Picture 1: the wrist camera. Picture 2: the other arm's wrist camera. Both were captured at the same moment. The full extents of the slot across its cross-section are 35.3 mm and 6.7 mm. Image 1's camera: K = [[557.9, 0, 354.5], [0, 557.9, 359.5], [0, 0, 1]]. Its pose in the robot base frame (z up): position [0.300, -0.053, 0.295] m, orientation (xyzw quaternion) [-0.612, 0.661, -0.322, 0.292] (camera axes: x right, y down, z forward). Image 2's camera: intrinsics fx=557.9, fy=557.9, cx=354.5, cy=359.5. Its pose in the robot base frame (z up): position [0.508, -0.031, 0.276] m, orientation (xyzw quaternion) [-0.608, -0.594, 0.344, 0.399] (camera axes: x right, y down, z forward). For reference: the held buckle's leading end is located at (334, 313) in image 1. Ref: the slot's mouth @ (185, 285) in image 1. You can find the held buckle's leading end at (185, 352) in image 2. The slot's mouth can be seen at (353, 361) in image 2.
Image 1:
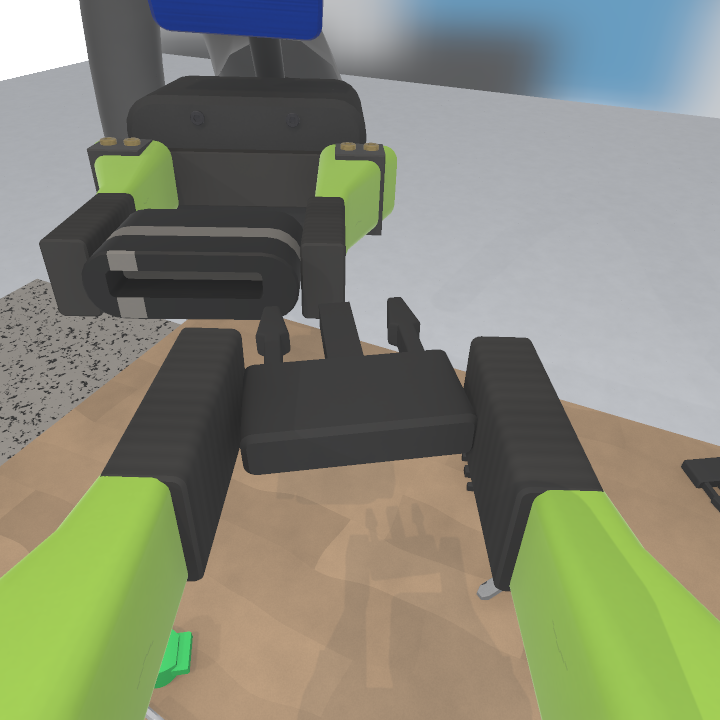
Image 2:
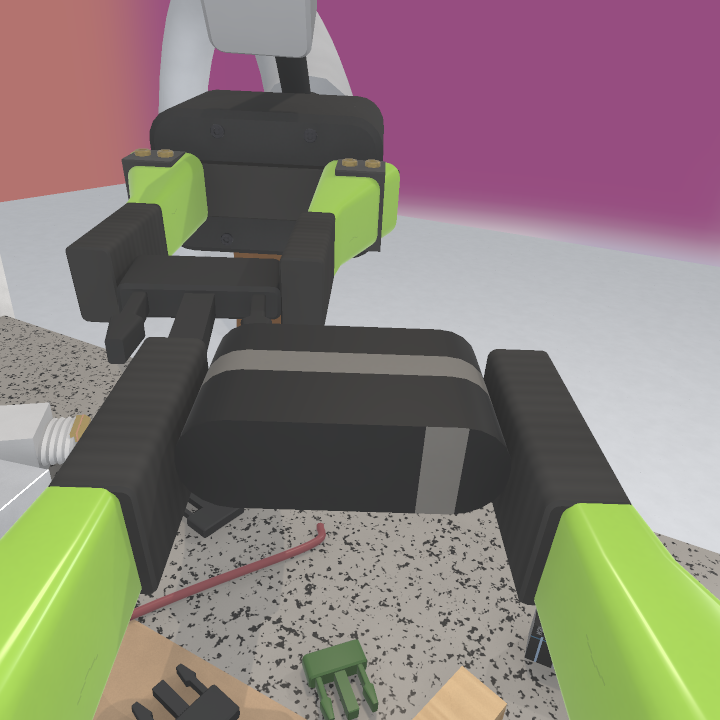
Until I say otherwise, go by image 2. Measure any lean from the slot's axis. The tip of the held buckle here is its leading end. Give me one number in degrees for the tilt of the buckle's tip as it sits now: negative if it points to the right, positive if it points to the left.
-6°
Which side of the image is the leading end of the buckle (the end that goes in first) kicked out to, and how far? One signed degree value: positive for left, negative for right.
-6°
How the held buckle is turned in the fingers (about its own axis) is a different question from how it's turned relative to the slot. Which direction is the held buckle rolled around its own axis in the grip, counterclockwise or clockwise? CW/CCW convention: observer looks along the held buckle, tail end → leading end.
Counterclockwise
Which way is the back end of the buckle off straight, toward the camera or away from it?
Away from the camera, by 3°.
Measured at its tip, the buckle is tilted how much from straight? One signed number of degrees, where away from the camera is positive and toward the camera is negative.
-3°
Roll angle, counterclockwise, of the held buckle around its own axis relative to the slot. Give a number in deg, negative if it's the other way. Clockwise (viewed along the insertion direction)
+2
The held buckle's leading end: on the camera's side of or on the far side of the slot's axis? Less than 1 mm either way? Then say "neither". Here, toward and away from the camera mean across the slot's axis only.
Far side
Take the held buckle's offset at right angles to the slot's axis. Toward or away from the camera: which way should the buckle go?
Toward the camera
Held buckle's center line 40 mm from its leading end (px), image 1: (359, 431)
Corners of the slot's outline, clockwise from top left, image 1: (104, 270), (261, 272), (263, 299), (110, 297)
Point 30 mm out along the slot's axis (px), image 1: (147, 356)
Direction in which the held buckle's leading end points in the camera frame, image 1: [-0.13, -0.56, 0.82]
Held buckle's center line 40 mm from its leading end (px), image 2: (208, 276)
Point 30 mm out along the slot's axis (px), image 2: (354, 294)
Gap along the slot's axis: 0.0066 m
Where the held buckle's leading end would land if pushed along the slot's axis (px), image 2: (177, 369)
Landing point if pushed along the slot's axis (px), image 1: (334, 299)
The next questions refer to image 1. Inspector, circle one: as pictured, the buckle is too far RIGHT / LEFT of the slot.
Right
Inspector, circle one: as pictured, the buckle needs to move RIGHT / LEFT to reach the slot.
Left
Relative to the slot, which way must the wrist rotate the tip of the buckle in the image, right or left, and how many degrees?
Right, 6 degrees
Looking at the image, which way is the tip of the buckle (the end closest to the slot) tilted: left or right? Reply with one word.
left
